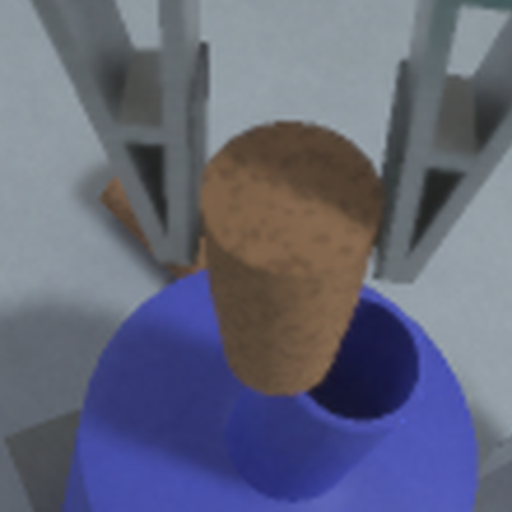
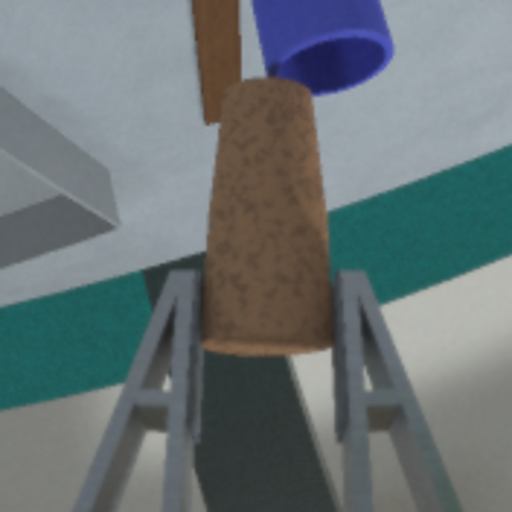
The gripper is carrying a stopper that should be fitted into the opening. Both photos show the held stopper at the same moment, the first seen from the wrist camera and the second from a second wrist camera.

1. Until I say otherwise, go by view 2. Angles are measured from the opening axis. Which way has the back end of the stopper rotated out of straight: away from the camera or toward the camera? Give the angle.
Toward the camera, 3°

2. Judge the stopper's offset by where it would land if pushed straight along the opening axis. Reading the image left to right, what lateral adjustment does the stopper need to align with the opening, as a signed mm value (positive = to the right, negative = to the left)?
+10.7 mm

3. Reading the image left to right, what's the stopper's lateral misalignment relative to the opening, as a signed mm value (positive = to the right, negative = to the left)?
-10.7 mm

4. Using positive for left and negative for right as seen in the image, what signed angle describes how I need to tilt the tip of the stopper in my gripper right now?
10°
